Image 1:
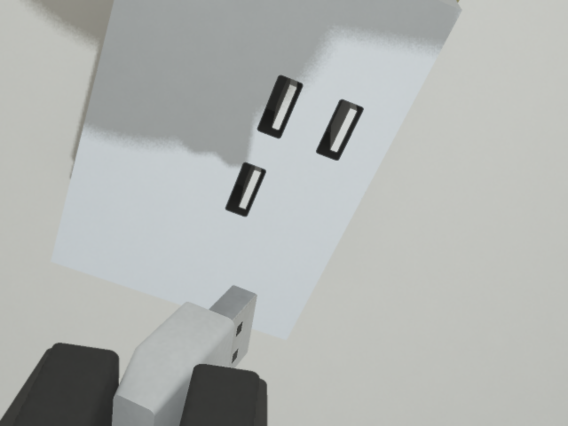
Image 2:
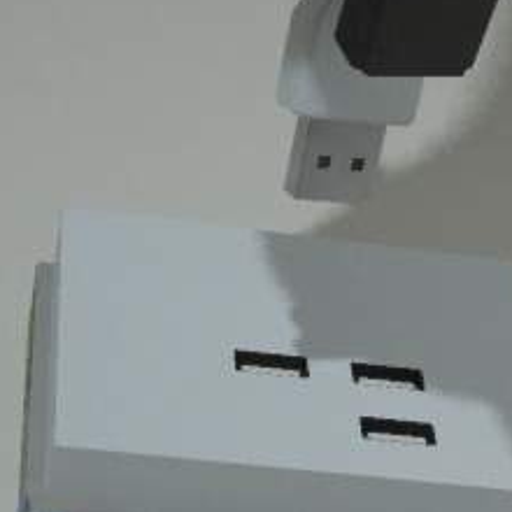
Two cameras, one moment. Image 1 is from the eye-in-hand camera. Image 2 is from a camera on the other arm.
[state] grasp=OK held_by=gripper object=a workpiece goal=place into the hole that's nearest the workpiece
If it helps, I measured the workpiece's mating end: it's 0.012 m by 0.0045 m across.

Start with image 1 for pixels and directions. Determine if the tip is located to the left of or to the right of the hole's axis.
right
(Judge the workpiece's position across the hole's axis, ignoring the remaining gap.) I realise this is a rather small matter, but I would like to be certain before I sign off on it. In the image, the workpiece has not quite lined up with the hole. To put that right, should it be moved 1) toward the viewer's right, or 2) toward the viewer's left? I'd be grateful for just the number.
2
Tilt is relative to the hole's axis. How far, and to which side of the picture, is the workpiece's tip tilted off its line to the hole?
21° to the right
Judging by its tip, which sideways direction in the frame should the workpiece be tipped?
Left
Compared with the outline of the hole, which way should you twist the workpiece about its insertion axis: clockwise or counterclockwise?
Twist it clockwise.
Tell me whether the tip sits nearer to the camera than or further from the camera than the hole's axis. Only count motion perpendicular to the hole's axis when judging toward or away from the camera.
further
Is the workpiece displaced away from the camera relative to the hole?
Yes
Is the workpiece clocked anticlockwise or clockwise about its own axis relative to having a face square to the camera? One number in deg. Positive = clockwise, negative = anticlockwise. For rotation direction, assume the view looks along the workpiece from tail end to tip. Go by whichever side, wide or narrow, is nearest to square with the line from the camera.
-26
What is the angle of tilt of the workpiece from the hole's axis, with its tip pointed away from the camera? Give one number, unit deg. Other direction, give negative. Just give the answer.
4
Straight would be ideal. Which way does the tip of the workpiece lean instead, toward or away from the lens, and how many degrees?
Away from the lens, 4°
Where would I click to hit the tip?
(240, 318)
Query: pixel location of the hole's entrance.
(245, 190)
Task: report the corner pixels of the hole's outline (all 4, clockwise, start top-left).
(243, 161), (267, 169), (246, 217), (224, 209)
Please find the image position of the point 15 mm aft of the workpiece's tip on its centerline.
(193, 371)
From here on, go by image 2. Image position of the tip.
(325, 197)
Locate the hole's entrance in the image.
(271, 363)
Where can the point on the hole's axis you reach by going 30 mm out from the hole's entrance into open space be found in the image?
(317, 220)
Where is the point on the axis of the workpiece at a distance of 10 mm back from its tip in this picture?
(341, 128)
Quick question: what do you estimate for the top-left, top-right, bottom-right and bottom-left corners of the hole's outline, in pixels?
(233, 349), (307, 357), (309, 378), (235, 370)
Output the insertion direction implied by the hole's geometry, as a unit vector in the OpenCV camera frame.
[-0.17, 0.65, 0.74]
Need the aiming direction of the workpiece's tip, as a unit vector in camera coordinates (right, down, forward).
[-0.16, 0.87, 0.46]
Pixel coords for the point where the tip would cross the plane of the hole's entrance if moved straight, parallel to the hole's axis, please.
(267, 380)
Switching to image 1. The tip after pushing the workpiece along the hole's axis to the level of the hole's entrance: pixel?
(261, 200)
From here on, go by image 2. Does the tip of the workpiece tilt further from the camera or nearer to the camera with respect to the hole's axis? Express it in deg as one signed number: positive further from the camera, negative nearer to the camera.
-20
